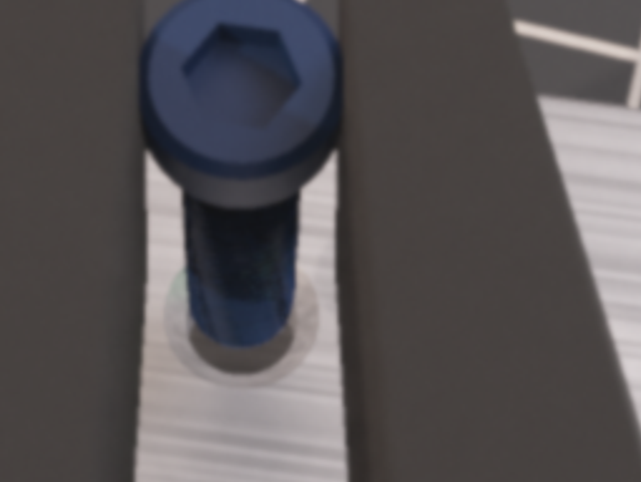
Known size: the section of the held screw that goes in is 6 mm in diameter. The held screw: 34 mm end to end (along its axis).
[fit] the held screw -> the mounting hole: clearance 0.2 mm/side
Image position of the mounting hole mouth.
(241, 314)
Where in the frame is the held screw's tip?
(241, 298)
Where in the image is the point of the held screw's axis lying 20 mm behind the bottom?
(241, 181)
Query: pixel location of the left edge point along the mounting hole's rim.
(185, 314)
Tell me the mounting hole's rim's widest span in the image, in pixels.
112
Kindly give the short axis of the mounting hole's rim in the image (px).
106
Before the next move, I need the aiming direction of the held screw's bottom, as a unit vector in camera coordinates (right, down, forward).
[0.00, 0.40, 0.92]
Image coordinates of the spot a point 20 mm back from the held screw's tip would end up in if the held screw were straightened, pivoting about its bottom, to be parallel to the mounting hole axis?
(241, 158)
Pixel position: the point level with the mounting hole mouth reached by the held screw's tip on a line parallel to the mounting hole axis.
(241, 341)
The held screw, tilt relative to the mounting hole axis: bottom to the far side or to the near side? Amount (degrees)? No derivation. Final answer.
3° to the far side
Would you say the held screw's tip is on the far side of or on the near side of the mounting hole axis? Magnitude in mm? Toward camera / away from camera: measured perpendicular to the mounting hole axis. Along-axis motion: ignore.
1.6 mm to the near side
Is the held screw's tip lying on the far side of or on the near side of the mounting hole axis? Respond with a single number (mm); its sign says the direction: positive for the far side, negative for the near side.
-1.6
